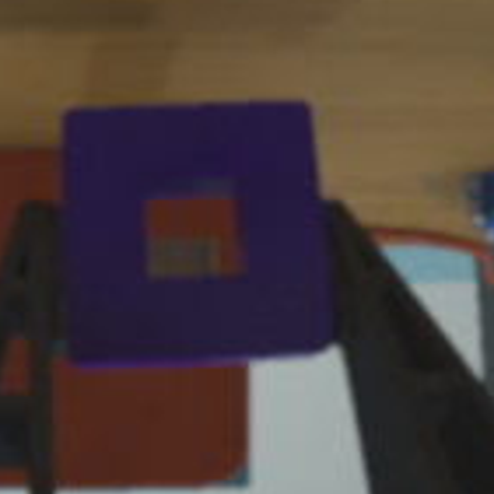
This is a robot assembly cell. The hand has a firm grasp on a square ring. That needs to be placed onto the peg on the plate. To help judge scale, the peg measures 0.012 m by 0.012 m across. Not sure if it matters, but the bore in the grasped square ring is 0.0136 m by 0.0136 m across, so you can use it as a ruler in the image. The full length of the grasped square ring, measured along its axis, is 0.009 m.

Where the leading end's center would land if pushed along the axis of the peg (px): (187, 245)
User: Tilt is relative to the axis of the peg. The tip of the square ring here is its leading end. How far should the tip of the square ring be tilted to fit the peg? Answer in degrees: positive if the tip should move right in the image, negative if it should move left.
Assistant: -7°
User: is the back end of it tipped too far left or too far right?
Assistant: left
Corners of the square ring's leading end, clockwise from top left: (65, 130), (298, 121), (319, 358), (68, 369)
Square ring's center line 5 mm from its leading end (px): (192, 234)
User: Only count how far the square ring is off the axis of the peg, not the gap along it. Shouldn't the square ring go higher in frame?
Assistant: No
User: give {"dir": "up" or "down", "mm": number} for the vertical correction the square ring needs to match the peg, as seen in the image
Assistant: {"dir": "down", "mm": 4.6}
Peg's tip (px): (180, 275)
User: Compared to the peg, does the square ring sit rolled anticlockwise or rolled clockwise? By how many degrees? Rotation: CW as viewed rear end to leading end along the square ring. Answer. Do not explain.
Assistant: Anticlockwise, 1 degree
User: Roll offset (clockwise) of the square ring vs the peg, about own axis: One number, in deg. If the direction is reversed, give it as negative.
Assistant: -1
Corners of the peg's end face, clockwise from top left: (147, 243), (212, 243), (213, 308), (148, 308)
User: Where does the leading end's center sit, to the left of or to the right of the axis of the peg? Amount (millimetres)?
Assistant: Right, 1.2 mm
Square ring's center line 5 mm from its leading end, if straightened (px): (197, 234)
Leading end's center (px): (190, 241)
